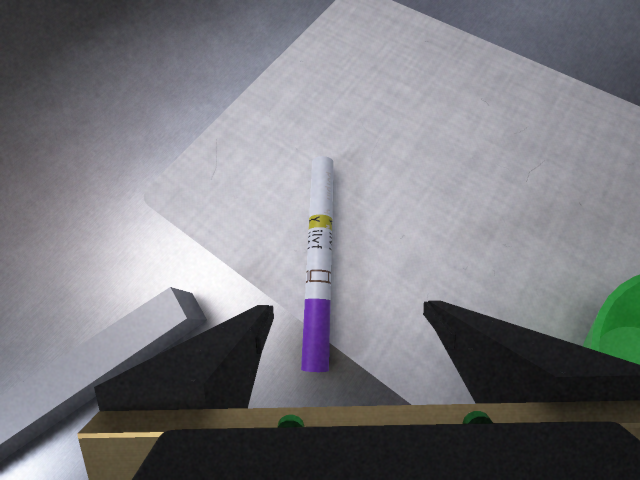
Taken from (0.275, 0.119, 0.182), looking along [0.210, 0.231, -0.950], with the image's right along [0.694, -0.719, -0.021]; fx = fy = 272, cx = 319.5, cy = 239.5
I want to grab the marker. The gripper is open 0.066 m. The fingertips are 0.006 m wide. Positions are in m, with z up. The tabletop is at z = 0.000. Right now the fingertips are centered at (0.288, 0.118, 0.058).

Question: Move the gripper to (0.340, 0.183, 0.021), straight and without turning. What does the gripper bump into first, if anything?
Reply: Nothing

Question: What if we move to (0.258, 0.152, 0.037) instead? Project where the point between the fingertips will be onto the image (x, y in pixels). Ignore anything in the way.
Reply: (258, 308)

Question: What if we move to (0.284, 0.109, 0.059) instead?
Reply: (359, 330)
